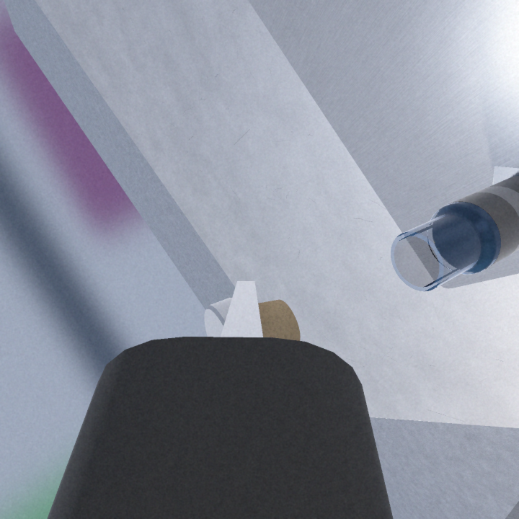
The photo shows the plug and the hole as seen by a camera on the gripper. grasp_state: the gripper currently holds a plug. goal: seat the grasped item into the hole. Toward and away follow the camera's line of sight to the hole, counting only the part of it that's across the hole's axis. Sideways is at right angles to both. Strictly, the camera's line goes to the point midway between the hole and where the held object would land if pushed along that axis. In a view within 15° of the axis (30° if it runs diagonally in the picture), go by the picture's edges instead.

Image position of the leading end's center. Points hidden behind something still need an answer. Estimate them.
(286, 322)
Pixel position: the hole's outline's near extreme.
(434, 252)
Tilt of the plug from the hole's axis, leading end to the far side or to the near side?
Near side
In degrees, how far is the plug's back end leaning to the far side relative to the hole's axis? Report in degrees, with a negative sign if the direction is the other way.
5
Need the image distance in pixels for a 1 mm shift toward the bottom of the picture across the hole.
2.3
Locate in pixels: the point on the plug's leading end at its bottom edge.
(296, 345)
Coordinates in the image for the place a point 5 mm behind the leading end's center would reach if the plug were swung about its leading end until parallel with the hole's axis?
(275, 328)
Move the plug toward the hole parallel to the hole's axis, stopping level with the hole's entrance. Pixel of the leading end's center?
(410, 261)
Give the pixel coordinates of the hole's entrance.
(415, 261)
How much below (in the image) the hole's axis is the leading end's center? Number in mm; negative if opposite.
-1.2
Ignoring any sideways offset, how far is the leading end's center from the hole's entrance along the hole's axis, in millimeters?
69.1 mm
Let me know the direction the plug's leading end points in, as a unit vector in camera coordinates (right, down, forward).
[0.87, -0.30, 0.39]
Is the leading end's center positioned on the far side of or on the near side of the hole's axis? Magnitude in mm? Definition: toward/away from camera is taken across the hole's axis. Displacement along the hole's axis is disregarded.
Far side, 2.7 mm
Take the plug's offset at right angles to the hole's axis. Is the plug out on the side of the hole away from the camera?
Yes
